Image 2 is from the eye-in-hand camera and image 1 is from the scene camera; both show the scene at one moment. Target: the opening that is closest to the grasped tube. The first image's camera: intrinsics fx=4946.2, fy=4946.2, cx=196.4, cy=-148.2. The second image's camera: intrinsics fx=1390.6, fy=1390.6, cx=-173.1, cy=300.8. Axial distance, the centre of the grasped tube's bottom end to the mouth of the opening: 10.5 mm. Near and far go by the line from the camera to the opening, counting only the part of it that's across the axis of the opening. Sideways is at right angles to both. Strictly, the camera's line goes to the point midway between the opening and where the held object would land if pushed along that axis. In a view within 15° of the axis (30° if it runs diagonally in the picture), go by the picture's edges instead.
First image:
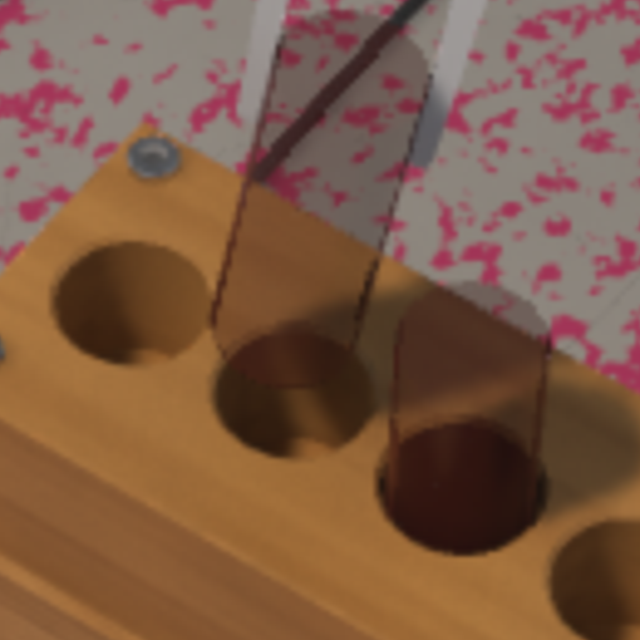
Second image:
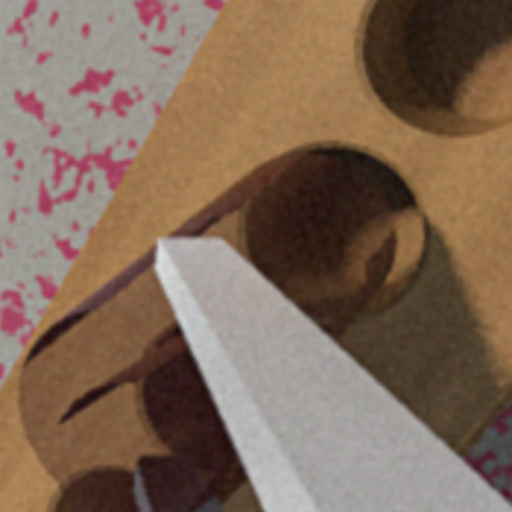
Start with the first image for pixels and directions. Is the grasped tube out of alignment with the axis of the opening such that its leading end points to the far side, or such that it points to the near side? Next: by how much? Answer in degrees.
2° to the far side
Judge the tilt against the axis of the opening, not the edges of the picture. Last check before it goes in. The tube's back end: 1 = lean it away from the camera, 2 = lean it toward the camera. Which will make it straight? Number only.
1
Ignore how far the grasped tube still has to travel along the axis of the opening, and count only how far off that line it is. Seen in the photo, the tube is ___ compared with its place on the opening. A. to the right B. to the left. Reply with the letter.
B
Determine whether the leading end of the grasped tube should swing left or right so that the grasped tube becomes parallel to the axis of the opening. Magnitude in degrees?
8° right
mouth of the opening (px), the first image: [294, 390]
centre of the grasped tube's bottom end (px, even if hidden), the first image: [282, 332]
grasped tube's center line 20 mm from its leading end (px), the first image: [309, 230]
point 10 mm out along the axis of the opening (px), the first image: [296, 339]
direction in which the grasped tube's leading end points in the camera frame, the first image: [-0.14, 0.66, 0.74]
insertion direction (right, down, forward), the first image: [-0.01, 0.69, 0.73]
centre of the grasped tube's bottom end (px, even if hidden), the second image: [309, 233]
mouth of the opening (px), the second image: [329, 234]
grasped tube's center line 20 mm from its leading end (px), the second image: [247, 295]
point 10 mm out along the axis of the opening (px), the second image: [305, 249]
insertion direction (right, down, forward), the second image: [0.55, -0.20, 0.81]
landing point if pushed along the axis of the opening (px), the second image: [334, 218]
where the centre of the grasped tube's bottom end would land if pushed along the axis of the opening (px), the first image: [280, 386]
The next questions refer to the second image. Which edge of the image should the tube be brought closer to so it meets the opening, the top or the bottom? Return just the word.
bottom
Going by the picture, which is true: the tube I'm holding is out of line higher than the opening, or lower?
higher
